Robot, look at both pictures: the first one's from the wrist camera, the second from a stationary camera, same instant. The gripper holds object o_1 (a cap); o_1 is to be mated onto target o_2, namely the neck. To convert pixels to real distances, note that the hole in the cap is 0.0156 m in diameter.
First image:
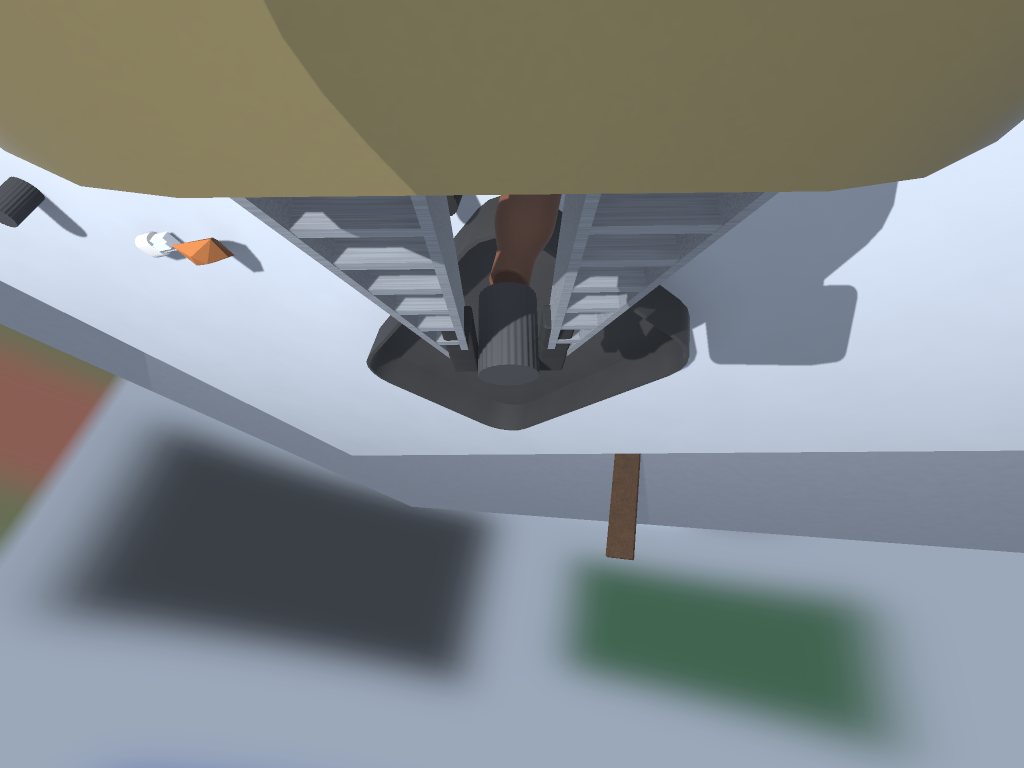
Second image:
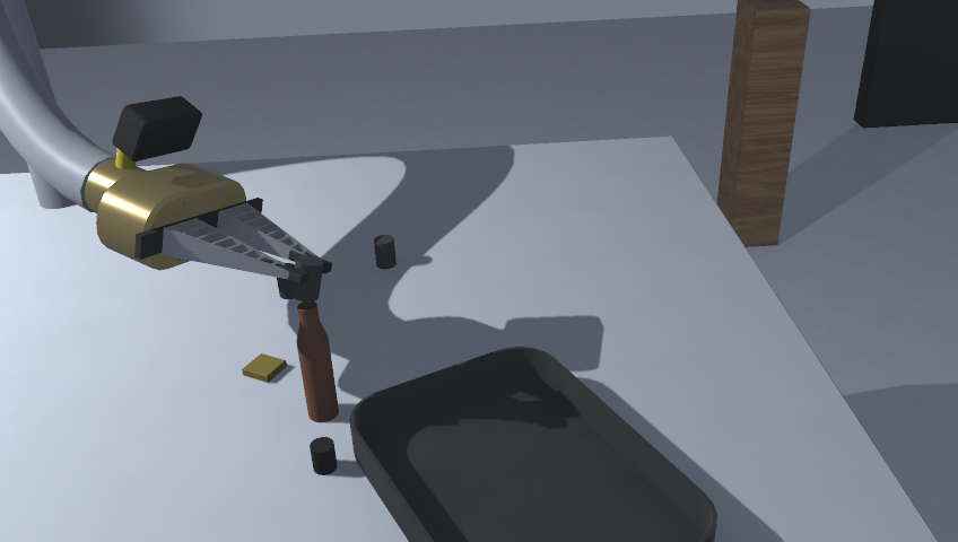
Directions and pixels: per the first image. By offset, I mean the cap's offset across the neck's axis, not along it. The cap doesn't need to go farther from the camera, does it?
Yes, it does.
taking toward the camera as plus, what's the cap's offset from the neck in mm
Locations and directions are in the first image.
+1.6 mm
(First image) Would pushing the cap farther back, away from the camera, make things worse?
No
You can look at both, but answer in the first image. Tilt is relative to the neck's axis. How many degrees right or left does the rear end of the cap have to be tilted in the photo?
13° left.
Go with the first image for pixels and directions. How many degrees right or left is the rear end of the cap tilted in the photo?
13° right.
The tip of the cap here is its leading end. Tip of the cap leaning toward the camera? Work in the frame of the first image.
Yes
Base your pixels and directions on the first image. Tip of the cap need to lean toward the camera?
No
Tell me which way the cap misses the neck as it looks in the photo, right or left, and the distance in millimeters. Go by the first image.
Right, 0.7 millimeters
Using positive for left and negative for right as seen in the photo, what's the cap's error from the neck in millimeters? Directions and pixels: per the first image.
-0.7 mm
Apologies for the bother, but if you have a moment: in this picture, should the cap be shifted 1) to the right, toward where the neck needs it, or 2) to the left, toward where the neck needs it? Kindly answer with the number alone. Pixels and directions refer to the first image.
2
